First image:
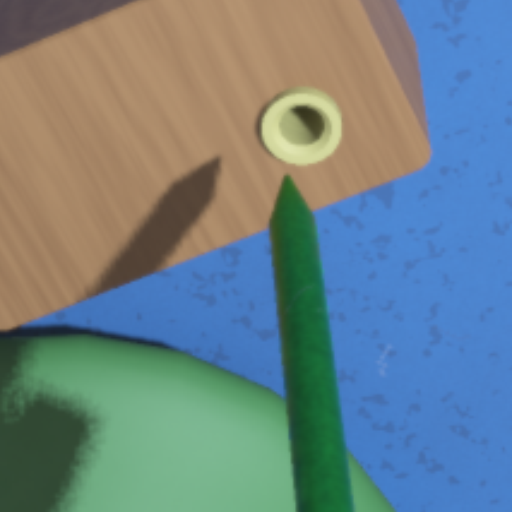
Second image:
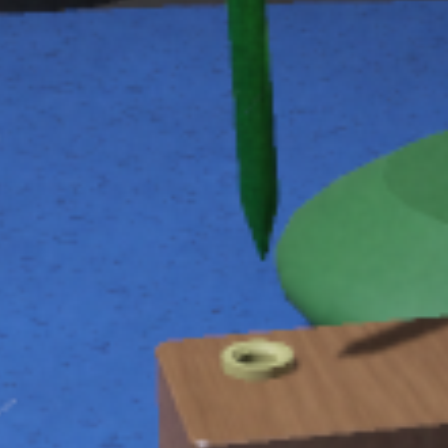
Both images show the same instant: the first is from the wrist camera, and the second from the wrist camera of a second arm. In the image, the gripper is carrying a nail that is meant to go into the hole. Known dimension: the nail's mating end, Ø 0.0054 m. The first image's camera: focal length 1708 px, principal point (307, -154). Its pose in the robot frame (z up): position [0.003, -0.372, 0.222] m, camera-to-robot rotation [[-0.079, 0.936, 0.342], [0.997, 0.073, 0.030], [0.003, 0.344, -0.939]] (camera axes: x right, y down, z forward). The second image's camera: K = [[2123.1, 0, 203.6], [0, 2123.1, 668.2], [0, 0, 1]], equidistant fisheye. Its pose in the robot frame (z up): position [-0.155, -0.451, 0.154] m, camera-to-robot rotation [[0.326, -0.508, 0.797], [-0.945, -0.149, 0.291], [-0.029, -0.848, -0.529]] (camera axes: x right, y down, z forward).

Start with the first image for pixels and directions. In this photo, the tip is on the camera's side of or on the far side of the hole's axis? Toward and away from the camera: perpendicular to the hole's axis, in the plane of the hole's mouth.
camera's side
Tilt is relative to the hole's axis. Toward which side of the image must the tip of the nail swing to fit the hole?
Right
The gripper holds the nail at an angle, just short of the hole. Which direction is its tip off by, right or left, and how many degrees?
Left, 5 degrees
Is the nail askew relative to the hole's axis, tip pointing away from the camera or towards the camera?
towards
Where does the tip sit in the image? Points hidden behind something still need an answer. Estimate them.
(286, 176)
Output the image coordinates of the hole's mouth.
(301, 129)
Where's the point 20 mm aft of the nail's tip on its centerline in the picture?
(301, 300)
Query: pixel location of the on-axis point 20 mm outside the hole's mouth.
(301, 216)
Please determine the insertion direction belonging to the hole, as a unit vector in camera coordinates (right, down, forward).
[0.00, -0.34, 0.94]
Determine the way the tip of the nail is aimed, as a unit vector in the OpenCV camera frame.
[-0.09, -0.49, 0.87]
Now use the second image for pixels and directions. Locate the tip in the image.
(263, 259)
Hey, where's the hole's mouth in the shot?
(257, 354)
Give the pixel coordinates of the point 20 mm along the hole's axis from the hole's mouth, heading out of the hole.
(255, 223)
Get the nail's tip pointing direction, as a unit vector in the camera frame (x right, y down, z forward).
[0.07, 0.93, 0.37]
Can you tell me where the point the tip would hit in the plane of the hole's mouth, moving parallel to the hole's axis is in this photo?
(265, 362)
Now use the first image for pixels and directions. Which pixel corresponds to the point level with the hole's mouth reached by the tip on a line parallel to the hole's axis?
(287, 110)
